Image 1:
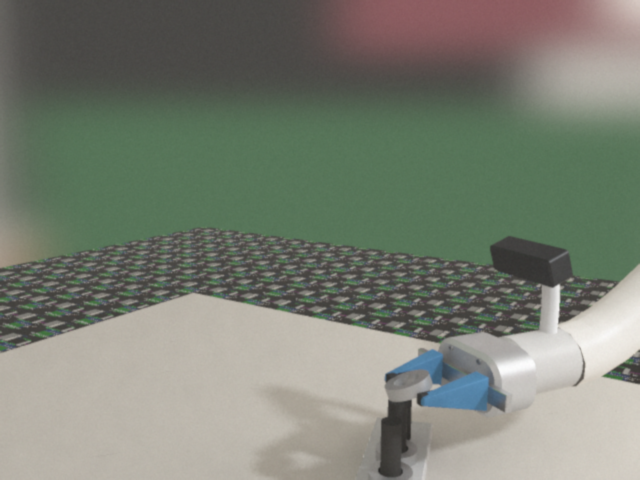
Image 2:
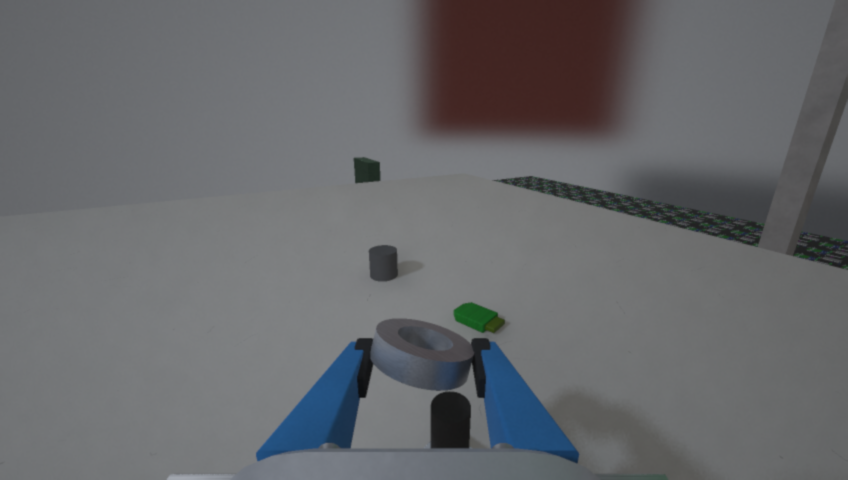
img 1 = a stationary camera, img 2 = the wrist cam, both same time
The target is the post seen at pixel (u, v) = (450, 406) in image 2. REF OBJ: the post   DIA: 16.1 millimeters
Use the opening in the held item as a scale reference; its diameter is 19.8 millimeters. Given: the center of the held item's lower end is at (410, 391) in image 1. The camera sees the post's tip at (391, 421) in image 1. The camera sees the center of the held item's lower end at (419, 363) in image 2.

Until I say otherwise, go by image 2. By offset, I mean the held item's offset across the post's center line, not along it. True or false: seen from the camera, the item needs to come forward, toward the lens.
False
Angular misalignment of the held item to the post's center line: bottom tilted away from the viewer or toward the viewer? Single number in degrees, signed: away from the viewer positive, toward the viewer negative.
-15
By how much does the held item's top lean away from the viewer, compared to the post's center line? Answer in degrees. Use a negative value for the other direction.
15
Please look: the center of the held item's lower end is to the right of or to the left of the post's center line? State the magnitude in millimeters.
left, 11.9 mm
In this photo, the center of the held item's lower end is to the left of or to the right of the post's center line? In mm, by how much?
left, 11.9 mm
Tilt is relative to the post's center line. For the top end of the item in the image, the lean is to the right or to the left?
right
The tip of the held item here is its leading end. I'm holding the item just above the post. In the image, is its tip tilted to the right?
No
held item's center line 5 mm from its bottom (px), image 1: (408, 385)
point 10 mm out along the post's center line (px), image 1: (391, 408)
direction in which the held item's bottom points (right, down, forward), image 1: [0.33, 0.94, 0.09]
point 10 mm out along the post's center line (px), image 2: (451, 386)
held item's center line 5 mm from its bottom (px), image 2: (422, 349)
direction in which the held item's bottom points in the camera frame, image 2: [-0.24, 0.97, 0.05]
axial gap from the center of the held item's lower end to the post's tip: 27.4 mm
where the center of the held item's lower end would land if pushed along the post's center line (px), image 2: (419, 423)
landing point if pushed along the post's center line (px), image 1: (409, 425)
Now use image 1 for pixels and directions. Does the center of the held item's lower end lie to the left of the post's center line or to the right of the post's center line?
right
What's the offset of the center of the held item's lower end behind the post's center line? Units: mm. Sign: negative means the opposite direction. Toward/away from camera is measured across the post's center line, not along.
-5.3
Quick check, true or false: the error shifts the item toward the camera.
True
